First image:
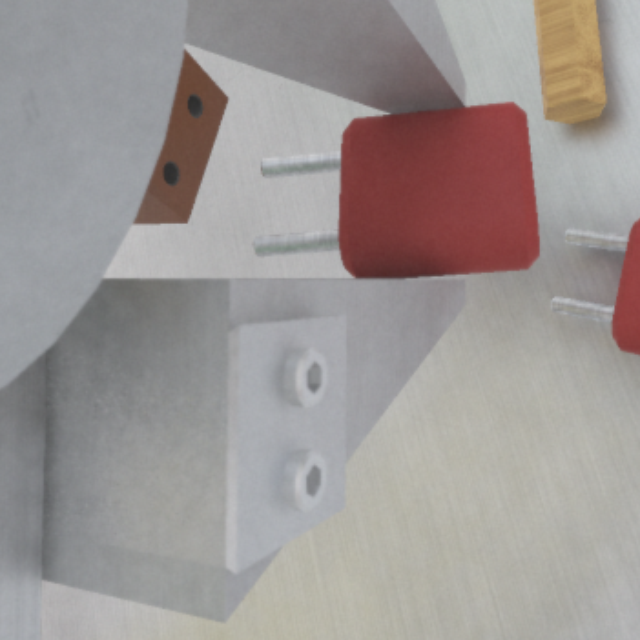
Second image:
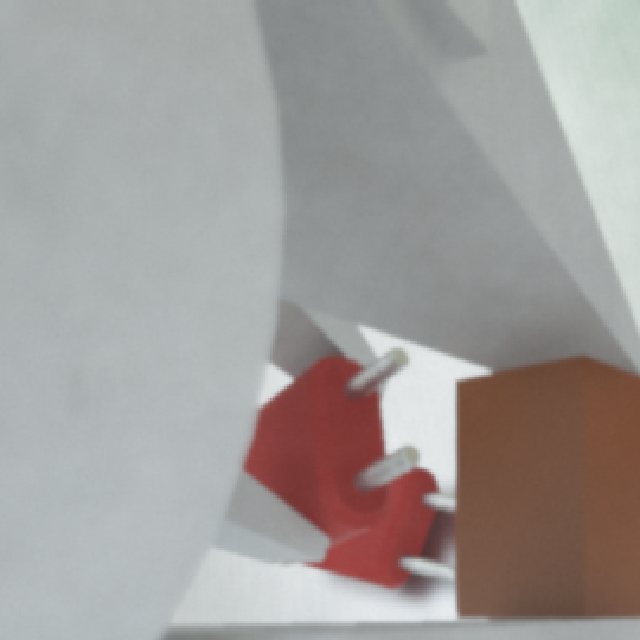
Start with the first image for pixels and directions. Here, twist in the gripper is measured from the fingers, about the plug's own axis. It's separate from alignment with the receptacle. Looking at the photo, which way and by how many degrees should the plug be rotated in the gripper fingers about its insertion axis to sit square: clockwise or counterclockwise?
counterclockwise, 25°
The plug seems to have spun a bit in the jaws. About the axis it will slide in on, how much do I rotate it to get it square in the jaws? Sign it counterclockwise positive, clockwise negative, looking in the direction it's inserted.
25°
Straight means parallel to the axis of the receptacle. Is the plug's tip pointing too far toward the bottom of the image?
Yes
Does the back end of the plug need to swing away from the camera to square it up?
No
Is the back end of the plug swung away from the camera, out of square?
Yes
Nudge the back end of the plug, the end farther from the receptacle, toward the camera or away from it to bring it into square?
Toward the camera
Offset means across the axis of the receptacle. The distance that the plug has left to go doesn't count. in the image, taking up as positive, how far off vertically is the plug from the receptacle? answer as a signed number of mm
-16 mm
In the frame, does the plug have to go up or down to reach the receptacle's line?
It has to go up in the frame.
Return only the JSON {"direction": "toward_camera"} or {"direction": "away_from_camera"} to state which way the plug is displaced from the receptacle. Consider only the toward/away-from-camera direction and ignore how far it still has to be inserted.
{"direction": "toward_camera"}
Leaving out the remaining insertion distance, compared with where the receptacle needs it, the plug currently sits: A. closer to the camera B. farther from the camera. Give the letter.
A
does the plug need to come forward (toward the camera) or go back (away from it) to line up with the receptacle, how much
back, 10 mm
